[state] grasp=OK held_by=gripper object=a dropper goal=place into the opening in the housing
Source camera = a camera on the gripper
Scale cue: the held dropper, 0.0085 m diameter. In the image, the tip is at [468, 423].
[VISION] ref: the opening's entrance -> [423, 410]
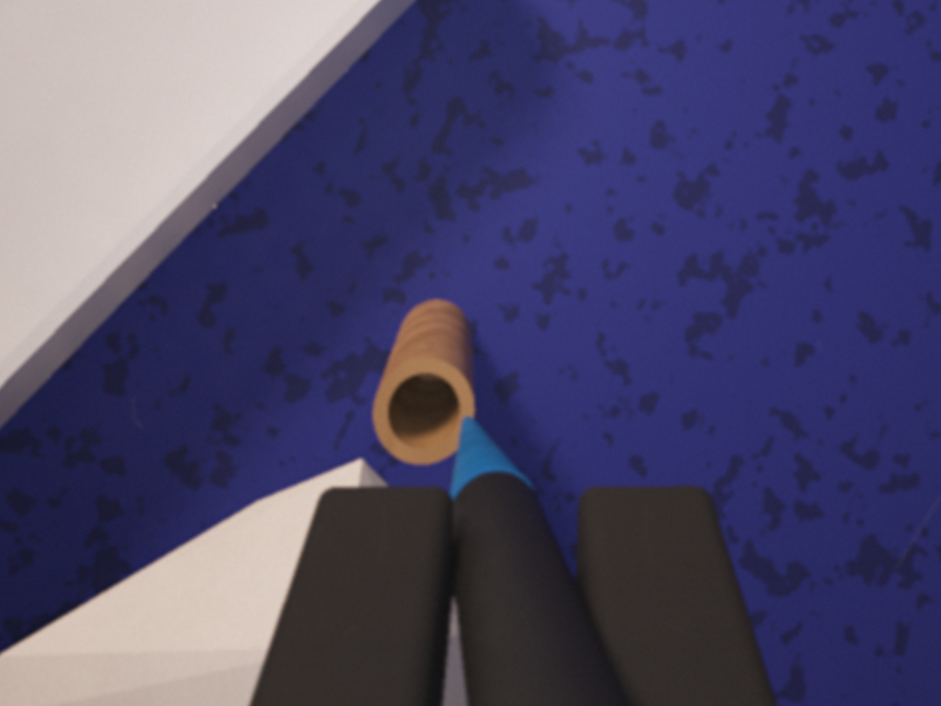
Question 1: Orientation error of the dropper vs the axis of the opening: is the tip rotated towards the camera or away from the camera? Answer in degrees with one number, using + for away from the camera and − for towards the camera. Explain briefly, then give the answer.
Tip at [468, 423]
50 mm back along its center line: [522, 622]
If it were straight, that would be at [470, 678]
The difference has a component of 55.3 px towards the camera
At about 16.42 px/mm, that's 55.3 / 16.42 = 3.4 mm
Its back end leans asin(3.4 / 50) = 4° that way, so its tip points away from the camera
=> +4
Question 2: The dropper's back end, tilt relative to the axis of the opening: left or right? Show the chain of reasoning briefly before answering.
Tip at [468, 423]
50 mm back along its center line: [522, 622]
If it were straight, that would be at [470, 678]
The difference has a component of 48.2 px right
At about 14.8 px/mm, that's 48.2 / 14.8 = 3.3 mm
Its back end leans asin(3.3 / 50) = 4° that way, so its tip points left
=> Right
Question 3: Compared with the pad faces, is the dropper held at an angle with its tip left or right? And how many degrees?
Left, 8 deg
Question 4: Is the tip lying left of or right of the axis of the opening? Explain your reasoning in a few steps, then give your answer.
Tip at [468, 423], opening at [423, 410]
Gap along the axis ≈ 3.8 mm
Pushed straight in, it lands at [467, 413]
Its miss has a component of 44.1 px right
Scale that way ≈ 7.49 px/mm
Offset = 44.1 / 7.49 = 5.9 mm
=> Right
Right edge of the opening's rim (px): [459, 412]
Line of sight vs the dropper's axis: 15 deg
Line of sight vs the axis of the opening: 17 deg
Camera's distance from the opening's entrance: 11.7 cm
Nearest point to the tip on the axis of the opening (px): [422, 420]
